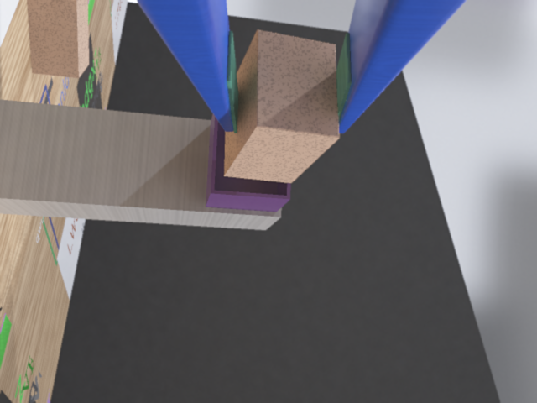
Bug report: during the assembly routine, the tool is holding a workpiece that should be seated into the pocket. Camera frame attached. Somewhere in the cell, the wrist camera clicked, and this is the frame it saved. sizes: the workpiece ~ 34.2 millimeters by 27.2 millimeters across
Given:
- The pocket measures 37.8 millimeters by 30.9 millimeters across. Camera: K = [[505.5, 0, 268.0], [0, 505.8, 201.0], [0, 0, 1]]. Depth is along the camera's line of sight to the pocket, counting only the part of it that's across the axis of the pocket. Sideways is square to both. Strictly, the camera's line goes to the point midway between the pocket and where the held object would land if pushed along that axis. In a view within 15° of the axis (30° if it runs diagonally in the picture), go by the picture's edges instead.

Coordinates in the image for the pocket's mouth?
[252, 149]

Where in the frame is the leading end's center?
[258, 139]

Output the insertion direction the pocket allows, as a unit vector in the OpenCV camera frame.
[-0.19, 0.21, 0.96]

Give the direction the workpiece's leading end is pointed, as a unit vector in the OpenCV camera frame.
[-0.30, 0.28, 0.91]

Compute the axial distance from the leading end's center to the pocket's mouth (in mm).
14.2 mm

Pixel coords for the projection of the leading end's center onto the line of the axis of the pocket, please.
[258, 139]

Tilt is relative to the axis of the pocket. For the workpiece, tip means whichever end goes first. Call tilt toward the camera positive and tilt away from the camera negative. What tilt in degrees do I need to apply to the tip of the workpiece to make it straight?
-7°

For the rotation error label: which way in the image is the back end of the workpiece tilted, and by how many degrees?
Right, 4°

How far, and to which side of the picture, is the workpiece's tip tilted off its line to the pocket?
4° to the left

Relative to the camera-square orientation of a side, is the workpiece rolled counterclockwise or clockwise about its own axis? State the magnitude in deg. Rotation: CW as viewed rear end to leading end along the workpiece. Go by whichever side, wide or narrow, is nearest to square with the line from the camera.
Counterclockwise, 32°
